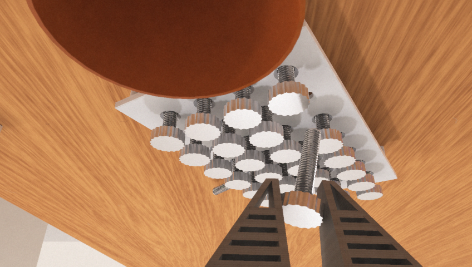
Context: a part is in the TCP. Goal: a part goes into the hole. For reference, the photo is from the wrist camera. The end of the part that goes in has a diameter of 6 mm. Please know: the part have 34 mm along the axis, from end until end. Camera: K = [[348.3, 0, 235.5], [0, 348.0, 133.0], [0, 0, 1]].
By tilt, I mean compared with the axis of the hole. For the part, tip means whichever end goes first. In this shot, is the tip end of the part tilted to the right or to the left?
It's tilted to the right.

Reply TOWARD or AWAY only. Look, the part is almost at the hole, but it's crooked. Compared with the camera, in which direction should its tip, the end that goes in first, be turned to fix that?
TOWARD

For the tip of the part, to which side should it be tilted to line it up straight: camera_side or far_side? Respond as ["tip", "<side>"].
["tip", "camera_side"]

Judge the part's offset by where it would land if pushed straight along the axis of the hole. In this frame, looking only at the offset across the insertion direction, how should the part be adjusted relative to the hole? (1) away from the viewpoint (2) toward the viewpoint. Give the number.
1

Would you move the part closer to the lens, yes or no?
No

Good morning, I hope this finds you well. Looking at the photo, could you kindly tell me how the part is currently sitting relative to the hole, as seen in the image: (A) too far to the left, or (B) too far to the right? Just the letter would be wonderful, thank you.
B

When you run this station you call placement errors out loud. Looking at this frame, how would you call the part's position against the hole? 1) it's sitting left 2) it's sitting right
2
